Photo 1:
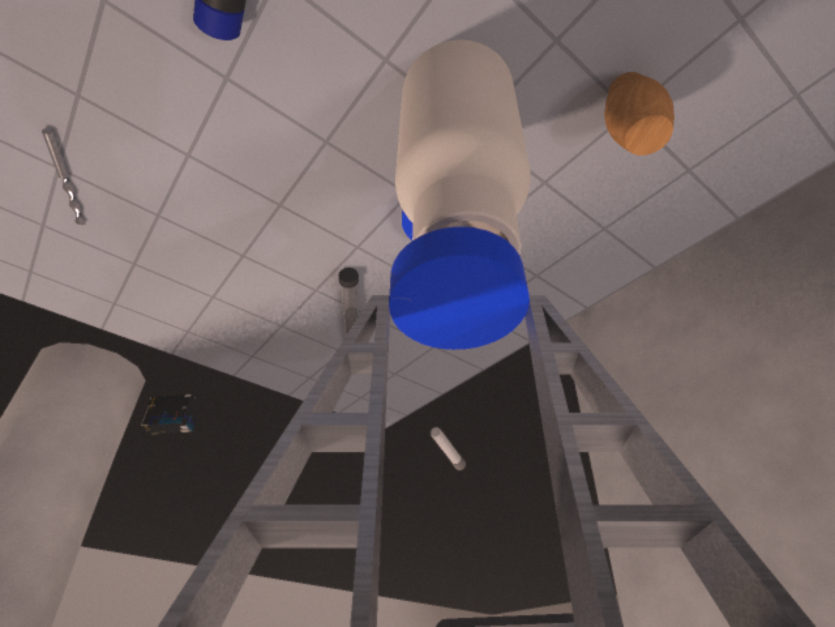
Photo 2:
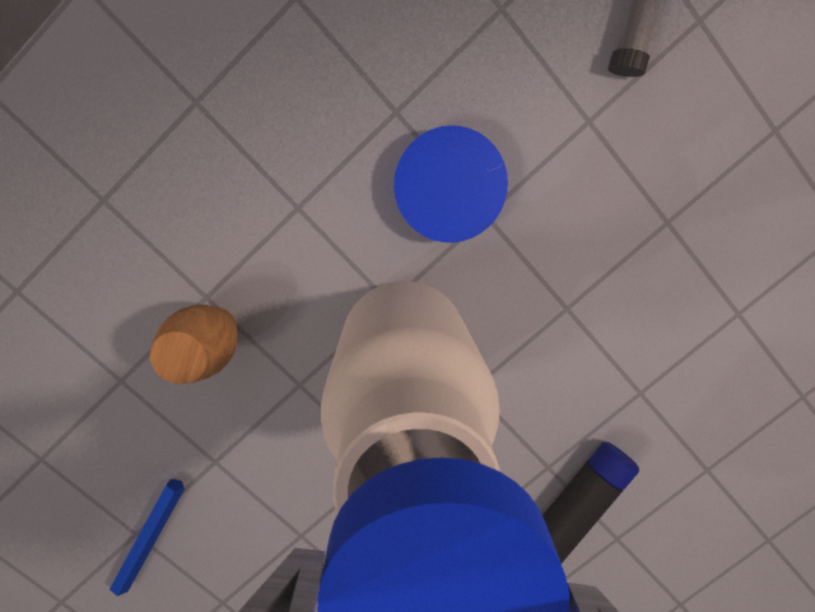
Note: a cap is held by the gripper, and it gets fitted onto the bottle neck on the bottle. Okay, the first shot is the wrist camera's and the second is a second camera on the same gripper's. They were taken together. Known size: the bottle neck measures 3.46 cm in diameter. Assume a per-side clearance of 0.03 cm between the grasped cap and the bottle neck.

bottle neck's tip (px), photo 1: (466, 254)
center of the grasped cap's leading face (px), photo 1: (456, 278)
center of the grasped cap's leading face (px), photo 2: (438, 552)
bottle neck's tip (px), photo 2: (417, 492)
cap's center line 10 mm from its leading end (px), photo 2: (442, 600)
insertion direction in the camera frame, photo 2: [-0.04, -0.23, 0.97]
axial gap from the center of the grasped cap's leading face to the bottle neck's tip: 12.8 mm
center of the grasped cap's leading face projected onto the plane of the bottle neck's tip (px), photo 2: (432, 507)
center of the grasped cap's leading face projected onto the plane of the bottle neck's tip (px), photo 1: (455, 248)
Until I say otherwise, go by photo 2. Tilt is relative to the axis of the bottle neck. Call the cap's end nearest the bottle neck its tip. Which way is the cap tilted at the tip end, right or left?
Right
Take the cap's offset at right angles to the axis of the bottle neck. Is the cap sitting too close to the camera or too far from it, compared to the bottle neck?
Too far
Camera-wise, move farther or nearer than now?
Nearer
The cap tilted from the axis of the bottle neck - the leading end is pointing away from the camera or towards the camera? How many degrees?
towards, 2 deg
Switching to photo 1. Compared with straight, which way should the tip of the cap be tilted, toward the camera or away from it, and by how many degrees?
Toward the camera, 3°
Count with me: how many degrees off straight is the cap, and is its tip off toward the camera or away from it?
3 degrees, away from the camera.
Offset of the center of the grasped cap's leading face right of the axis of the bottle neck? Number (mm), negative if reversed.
-3.2
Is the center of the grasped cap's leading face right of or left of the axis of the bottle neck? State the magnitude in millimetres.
left, 3.2 mm
